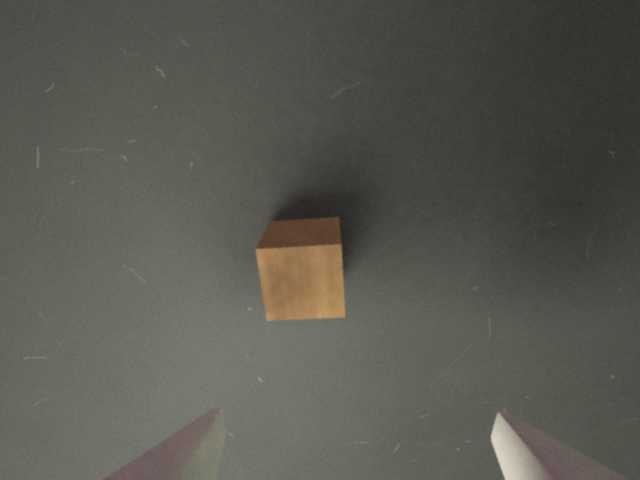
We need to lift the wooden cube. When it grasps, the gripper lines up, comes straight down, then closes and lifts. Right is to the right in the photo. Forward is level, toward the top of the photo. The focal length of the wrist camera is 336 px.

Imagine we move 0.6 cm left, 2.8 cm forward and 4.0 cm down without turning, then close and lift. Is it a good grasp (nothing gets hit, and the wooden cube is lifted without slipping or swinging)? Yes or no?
Yes
